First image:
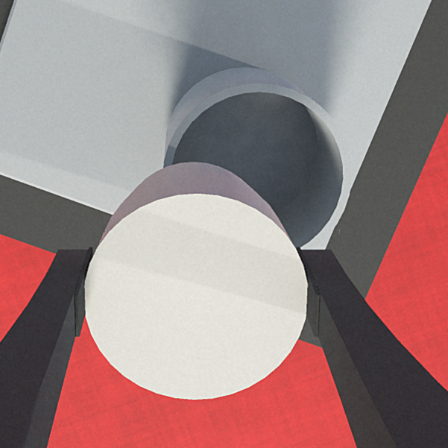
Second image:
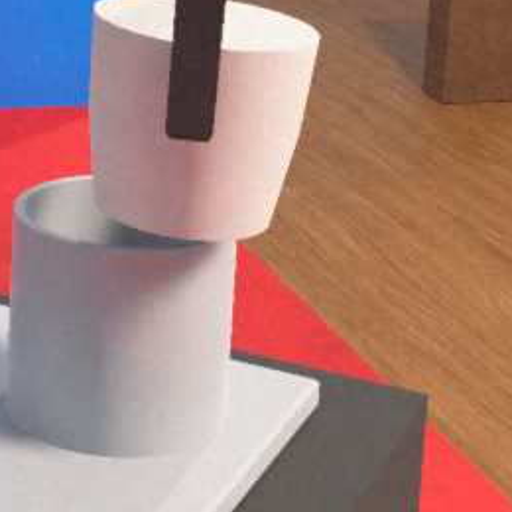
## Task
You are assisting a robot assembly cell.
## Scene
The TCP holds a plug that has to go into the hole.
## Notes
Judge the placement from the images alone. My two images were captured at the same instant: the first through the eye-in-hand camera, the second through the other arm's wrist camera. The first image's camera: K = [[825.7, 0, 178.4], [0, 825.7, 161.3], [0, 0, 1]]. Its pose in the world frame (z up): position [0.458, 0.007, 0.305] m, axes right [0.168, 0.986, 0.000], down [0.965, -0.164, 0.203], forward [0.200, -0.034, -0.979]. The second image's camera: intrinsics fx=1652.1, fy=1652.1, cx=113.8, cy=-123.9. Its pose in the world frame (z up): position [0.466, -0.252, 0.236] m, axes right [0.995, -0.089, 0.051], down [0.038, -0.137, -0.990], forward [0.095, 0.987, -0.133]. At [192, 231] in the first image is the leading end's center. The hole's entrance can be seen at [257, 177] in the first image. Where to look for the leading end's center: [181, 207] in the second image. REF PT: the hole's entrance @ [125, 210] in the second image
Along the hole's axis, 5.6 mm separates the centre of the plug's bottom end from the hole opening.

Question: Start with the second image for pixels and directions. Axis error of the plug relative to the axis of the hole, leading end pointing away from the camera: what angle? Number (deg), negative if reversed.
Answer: 0
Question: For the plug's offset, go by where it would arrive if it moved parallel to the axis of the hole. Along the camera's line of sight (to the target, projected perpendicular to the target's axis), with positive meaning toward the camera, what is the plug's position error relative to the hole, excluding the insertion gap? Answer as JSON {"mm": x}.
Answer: {"mm": 13.3}
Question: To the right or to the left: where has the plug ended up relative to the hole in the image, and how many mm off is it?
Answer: To the right, 9.1 mm
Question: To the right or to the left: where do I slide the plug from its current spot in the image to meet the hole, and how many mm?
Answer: To the left, 9.1 mm
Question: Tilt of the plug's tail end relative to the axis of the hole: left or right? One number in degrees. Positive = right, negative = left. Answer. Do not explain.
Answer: 4
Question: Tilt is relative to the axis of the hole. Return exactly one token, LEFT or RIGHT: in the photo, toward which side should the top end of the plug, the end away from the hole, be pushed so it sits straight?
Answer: LEFT
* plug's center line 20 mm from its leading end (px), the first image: [194, 272]
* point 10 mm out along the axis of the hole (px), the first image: [261, 189]
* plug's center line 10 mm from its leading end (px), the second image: [189, 148]
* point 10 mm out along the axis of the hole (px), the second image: [128, 153]
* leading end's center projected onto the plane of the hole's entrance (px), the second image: [179, 240]
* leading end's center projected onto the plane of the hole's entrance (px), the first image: [192, 224]
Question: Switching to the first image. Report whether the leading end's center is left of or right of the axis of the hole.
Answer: left
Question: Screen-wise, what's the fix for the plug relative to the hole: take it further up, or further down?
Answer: Take it further up on the screen.
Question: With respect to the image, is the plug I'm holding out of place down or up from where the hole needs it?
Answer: down
